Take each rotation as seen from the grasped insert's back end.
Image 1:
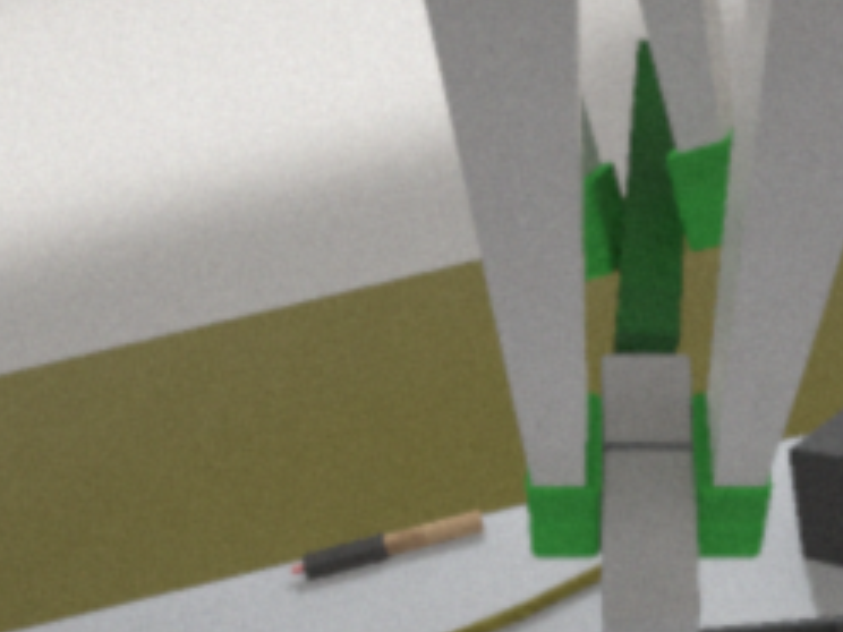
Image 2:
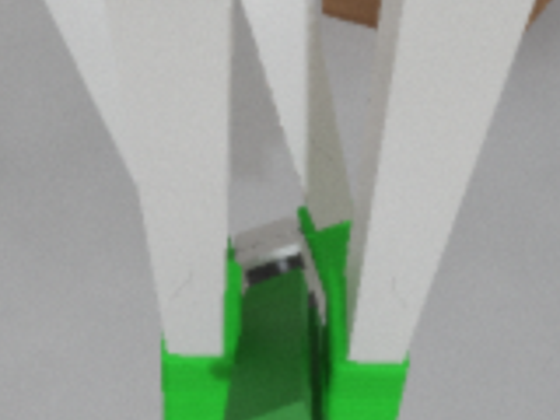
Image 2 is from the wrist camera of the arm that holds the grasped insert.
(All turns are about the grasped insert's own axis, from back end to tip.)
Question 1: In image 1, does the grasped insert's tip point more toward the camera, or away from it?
Toward

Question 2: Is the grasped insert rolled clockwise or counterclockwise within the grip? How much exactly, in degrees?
Counterclockwise, 25°
